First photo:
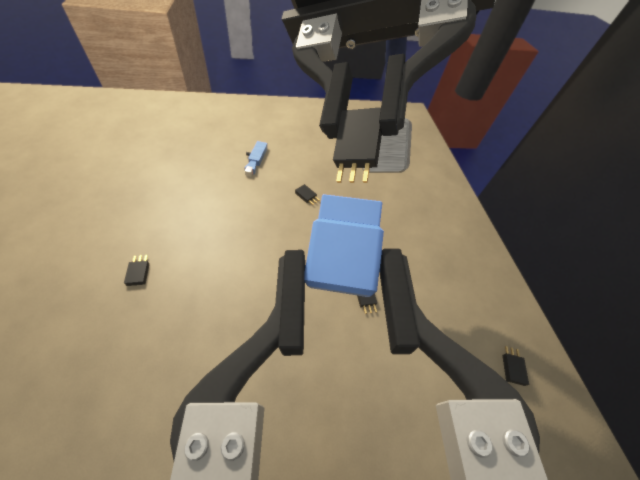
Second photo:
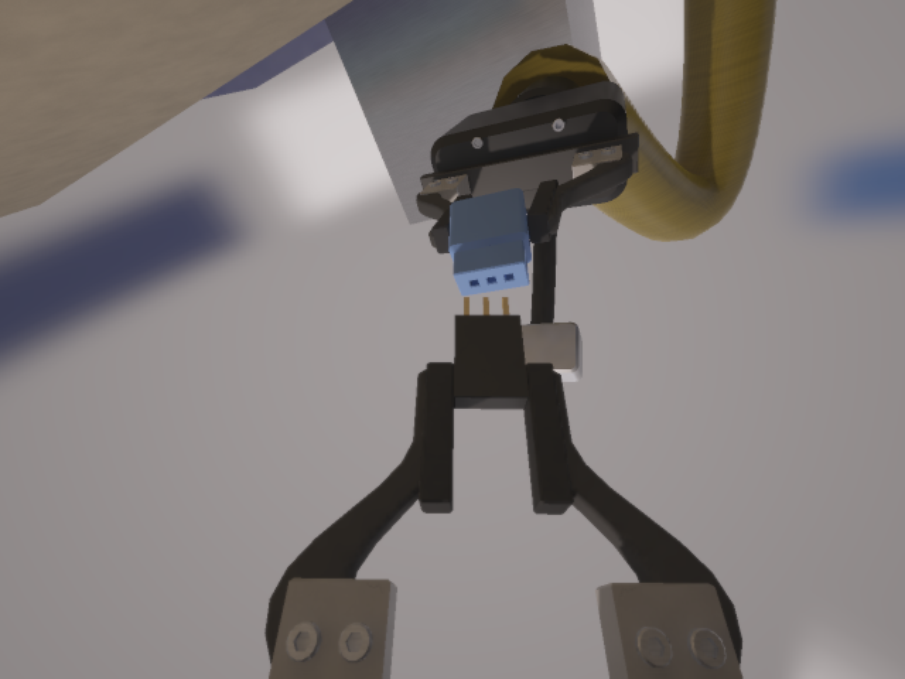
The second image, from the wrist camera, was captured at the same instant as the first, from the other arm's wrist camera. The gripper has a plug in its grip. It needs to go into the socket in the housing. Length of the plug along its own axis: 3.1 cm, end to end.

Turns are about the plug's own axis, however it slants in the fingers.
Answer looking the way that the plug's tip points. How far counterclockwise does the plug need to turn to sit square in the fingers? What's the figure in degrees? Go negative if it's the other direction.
0
